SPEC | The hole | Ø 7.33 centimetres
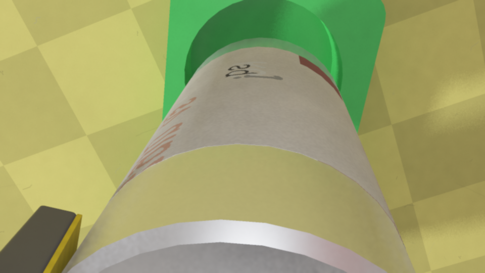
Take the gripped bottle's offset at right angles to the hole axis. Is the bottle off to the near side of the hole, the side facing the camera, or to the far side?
far
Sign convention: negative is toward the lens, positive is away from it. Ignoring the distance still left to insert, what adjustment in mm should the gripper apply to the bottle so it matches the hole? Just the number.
-7
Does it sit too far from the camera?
Yes.
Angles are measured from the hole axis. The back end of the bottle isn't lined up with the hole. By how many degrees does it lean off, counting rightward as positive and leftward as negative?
-4°
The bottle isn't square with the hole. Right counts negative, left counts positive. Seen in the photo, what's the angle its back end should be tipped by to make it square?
-4°
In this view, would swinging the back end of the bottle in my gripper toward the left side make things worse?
Yes
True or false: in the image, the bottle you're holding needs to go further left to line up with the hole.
False
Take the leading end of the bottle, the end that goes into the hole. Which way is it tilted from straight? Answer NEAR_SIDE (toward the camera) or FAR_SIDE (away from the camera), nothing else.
FAR_SIDE
